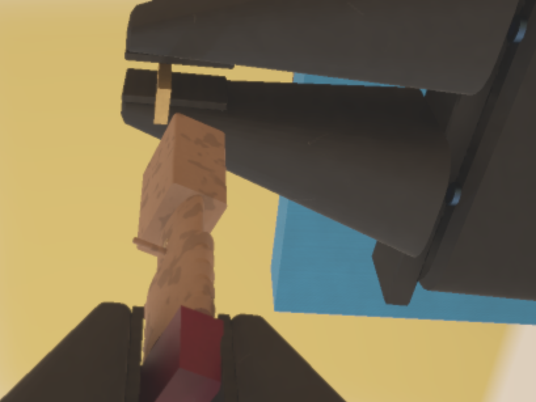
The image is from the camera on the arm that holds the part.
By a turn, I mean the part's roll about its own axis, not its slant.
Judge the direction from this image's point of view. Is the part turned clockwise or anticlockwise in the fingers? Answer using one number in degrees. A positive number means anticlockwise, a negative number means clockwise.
-19
